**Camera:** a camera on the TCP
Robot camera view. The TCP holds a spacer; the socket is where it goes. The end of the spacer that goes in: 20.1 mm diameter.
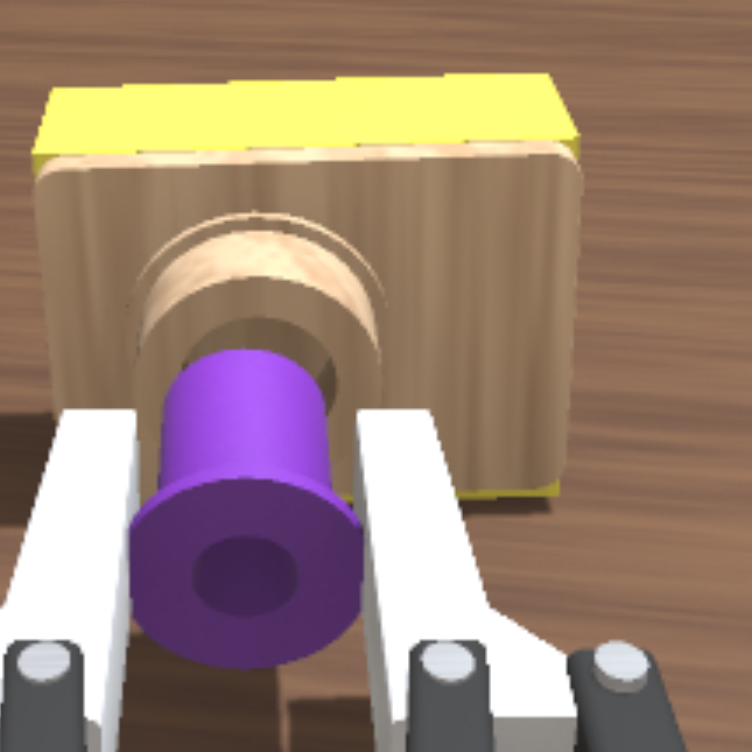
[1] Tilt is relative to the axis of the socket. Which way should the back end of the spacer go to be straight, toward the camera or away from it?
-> Toward the camera, by 4°.

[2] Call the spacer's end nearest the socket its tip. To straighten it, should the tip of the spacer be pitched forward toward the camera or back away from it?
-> The tip should be pitched back away from the camera.

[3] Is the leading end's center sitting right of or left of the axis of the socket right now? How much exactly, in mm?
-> left, 1.8 mm

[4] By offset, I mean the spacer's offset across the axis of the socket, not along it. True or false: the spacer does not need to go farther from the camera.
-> False

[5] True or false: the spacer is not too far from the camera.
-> True

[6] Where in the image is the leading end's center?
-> (244, 415)

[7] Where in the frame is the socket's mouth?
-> (258, 385)

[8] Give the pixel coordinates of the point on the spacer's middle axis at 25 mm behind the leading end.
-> (245, 562)

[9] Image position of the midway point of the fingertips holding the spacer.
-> (246, 467)

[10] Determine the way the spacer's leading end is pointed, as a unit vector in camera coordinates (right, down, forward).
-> [-0.01, -0.45, 0.89]

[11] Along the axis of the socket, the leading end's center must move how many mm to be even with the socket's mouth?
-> 8.3 mm

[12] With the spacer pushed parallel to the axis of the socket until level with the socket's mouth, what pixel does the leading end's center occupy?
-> (244, 378)
